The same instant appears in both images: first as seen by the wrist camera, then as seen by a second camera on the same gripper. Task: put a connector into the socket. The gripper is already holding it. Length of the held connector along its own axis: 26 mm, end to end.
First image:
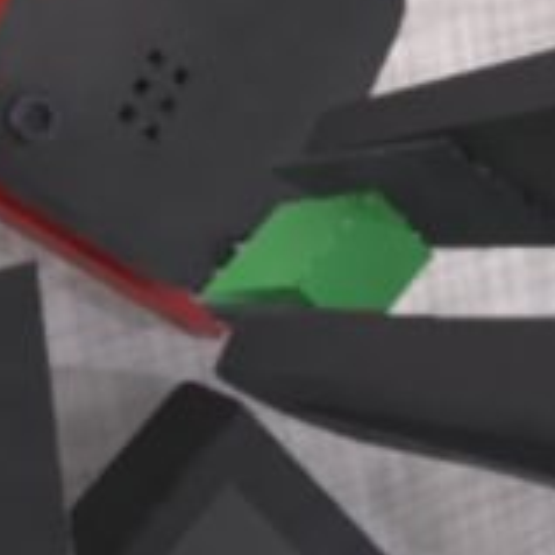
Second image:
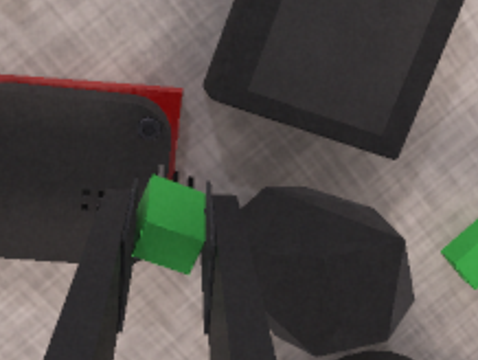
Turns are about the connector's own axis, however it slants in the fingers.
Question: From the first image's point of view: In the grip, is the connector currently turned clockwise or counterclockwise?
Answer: Clockwise

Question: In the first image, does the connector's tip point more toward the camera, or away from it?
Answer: Away
